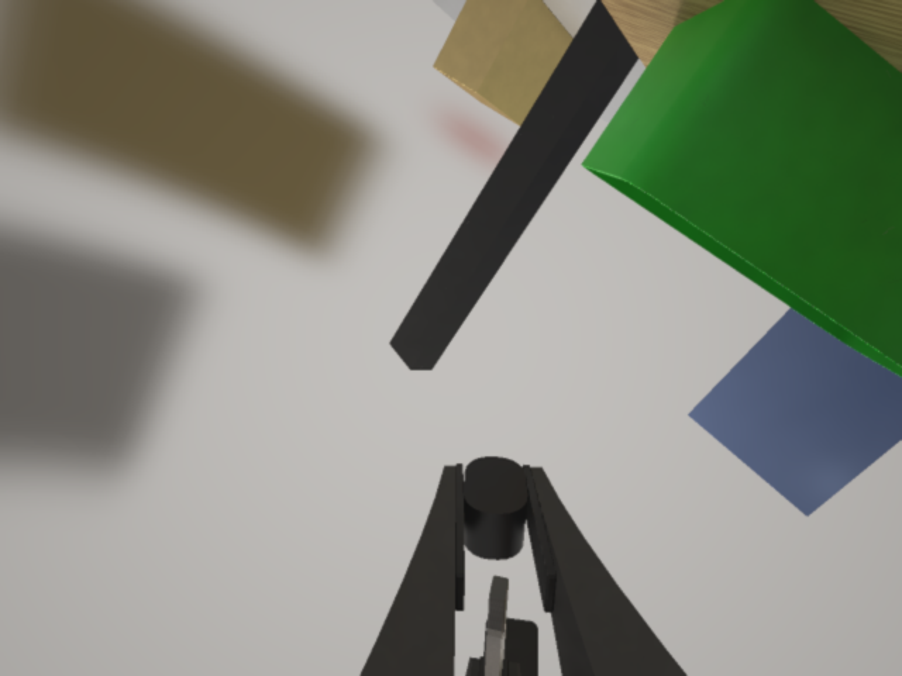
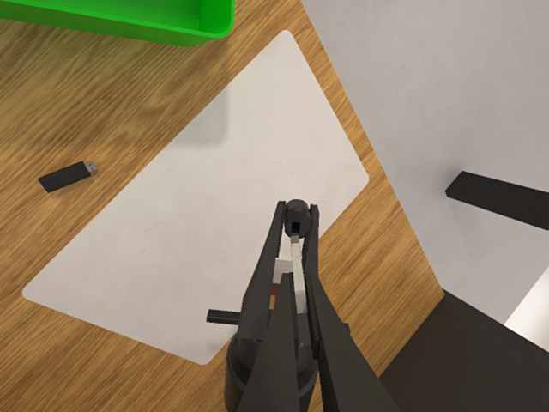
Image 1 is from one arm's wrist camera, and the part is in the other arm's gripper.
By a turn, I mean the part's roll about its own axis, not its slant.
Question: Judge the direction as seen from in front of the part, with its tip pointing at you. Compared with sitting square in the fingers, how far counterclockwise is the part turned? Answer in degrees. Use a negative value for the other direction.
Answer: -7.5
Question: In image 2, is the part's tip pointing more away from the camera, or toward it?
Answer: Away
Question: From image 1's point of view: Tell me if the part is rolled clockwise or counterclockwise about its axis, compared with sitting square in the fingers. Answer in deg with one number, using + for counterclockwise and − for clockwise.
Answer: -7.5
